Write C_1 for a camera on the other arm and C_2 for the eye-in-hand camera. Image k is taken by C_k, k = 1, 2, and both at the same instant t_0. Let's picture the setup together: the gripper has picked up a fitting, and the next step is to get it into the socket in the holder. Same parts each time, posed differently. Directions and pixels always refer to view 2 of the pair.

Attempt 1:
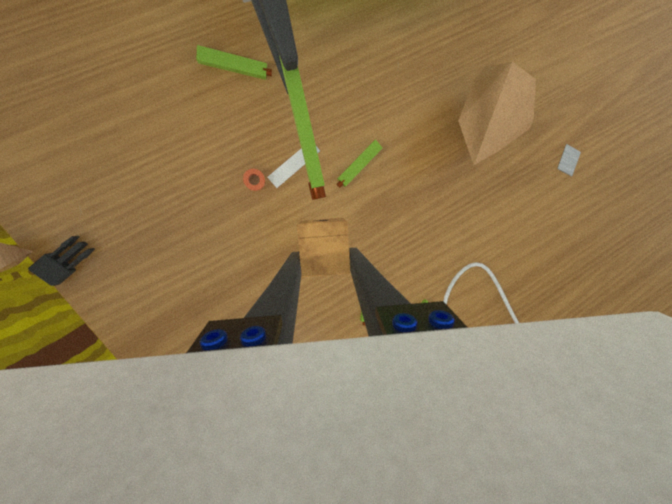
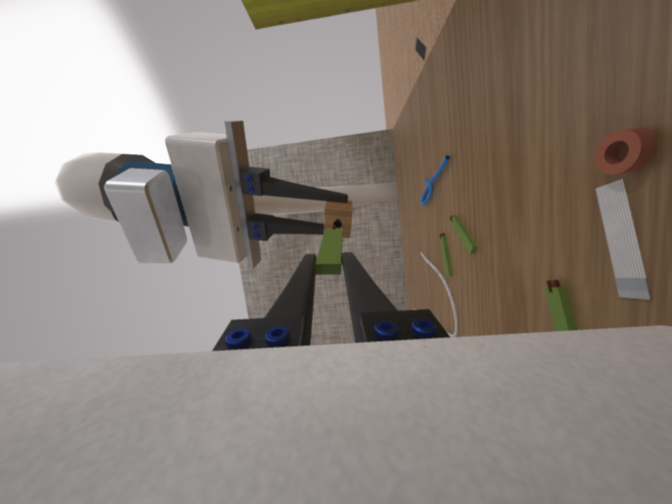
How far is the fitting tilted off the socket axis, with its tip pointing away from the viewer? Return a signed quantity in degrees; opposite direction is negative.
9
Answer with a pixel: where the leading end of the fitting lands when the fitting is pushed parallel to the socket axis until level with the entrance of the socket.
(335, 223)

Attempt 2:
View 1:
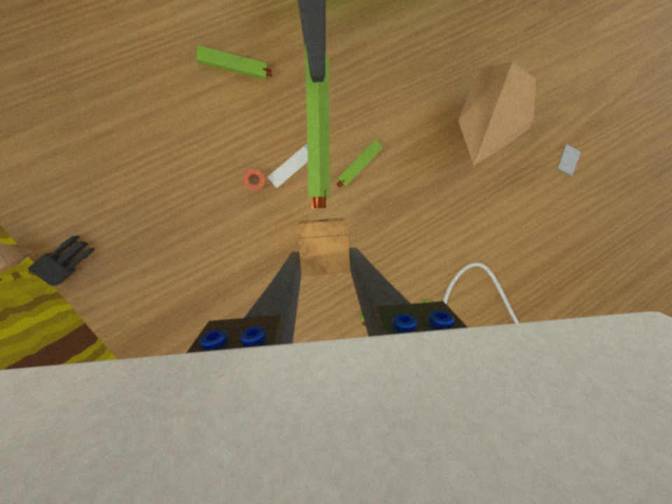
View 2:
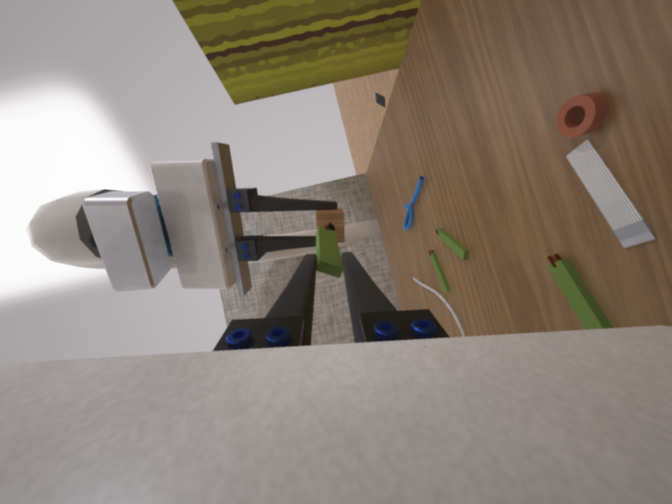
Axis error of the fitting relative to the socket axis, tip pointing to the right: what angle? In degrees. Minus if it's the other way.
-2
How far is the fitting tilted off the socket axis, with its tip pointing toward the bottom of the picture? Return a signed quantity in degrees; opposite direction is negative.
-3
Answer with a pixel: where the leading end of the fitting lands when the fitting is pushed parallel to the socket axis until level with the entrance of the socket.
(325, 228)

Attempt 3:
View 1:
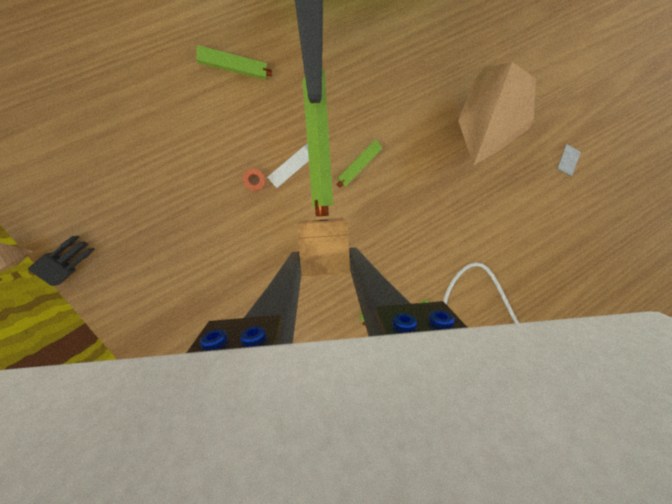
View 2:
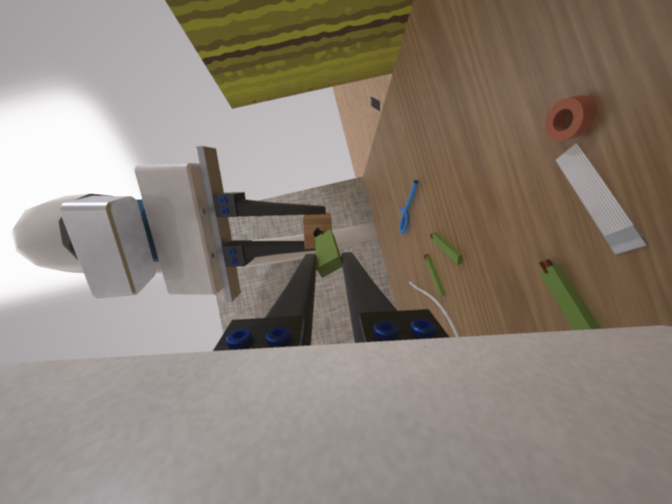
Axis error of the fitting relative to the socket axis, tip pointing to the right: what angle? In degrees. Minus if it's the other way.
-2
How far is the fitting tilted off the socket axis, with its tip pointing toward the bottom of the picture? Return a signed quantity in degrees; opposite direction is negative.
0
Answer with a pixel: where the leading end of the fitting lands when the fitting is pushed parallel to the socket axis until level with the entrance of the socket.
(324, 234)

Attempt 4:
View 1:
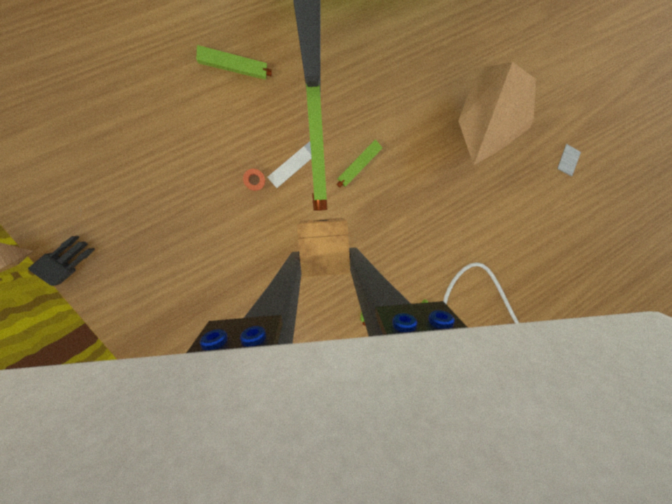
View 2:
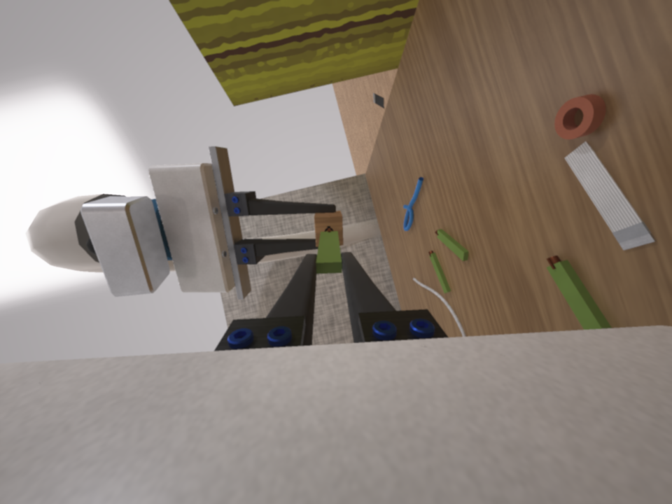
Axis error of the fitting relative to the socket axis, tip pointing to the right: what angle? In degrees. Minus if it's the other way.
1
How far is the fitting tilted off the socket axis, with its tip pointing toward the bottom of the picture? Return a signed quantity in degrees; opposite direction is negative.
0
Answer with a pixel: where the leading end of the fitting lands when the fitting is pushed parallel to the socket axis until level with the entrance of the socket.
(329, 231)

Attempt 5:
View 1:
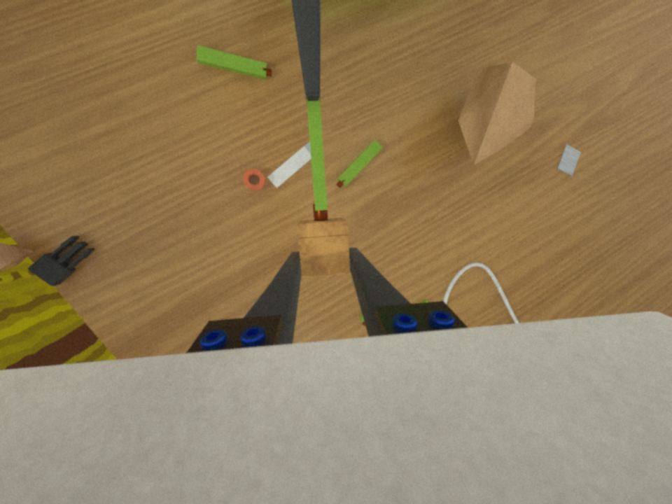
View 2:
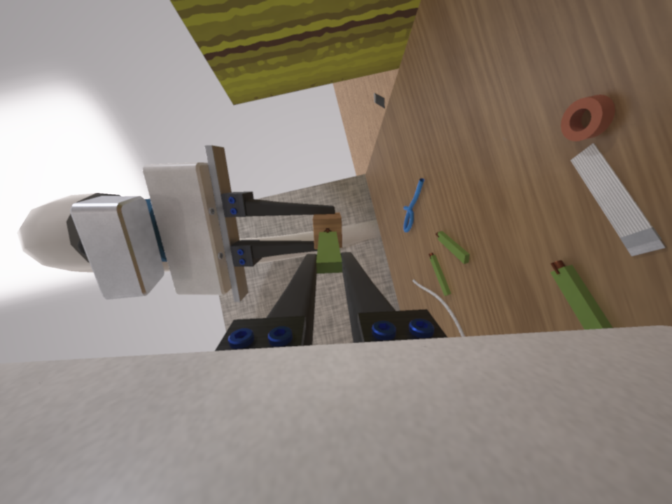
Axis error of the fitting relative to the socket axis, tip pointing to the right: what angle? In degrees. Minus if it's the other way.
0
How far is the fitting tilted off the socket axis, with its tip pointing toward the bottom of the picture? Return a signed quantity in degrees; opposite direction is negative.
0
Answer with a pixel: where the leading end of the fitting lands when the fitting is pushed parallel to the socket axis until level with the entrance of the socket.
(327, 233)

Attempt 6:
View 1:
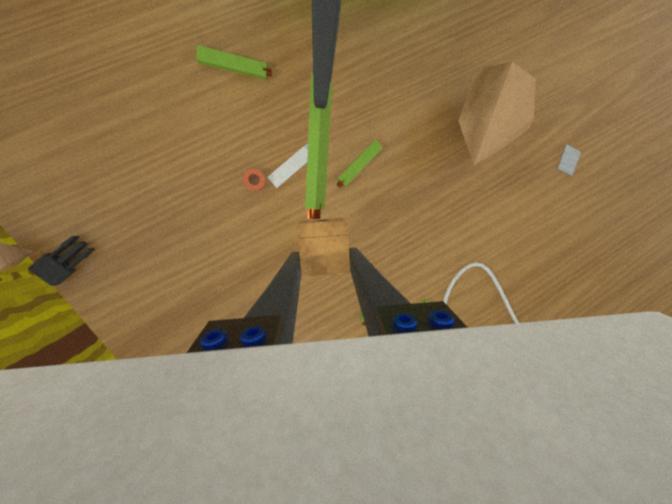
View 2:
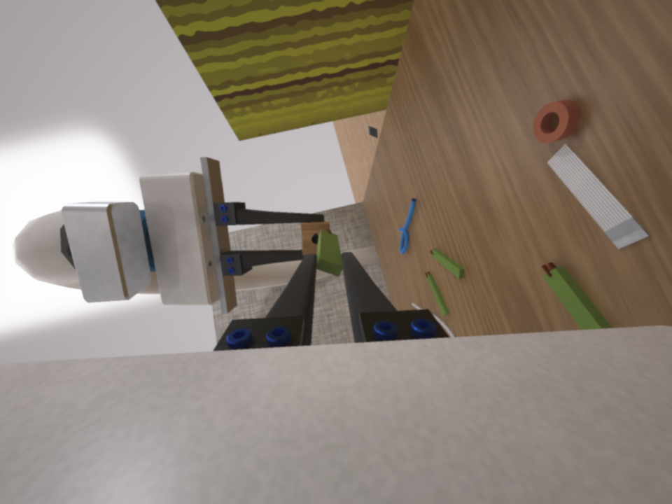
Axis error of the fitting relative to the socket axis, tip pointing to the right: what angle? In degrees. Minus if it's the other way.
0
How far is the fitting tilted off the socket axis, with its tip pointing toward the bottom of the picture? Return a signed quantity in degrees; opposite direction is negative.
-8
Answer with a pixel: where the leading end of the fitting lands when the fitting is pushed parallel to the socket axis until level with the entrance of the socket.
(327, 233)
